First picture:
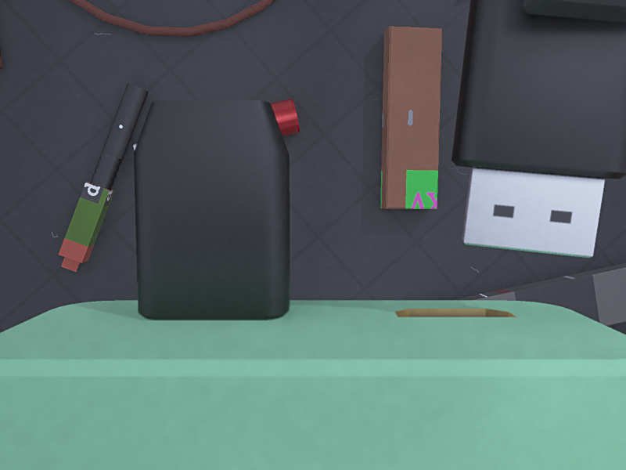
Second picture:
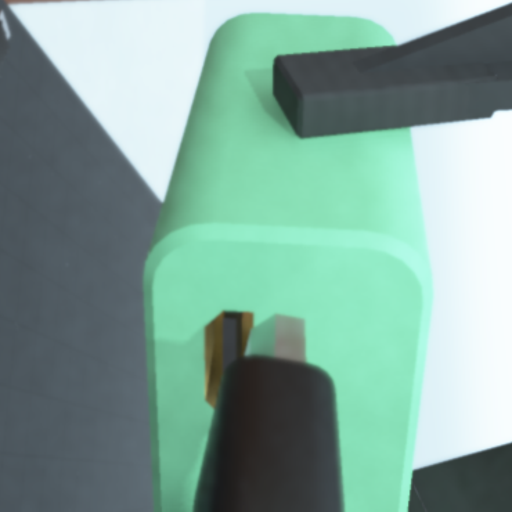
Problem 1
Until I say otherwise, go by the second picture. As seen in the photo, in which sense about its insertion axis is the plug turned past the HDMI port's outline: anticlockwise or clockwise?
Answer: clockwise
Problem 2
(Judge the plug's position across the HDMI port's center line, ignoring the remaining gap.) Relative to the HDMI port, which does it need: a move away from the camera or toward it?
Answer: away
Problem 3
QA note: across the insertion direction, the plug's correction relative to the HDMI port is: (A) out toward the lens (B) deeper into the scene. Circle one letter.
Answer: B
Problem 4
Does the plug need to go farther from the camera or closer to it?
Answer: Farther from the camera, by 7.3 mm.
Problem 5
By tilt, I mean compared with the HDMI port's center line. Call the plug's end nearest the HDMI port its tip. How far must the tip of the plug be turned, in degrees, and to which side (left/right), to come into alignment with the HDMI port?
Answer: 2 degrees, right
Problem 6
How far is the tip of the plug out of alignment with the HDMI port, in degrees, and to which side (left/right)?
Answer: 2 degrees, left
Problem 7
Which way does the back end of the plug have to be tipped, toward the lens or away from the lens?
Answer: Away from the lens
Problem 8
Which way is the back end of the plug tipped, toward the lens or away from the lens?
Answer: Toward the lens
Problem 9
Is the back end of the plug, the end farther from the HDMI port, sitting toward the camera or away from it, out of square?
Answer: Toward the camera
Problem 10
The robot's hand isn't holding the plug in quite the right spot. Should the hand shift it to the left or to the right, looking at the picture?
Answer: It should shift it to the left.
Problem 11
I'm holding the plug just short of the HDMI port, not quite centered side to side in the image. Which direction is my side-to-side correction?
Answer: Leftward.
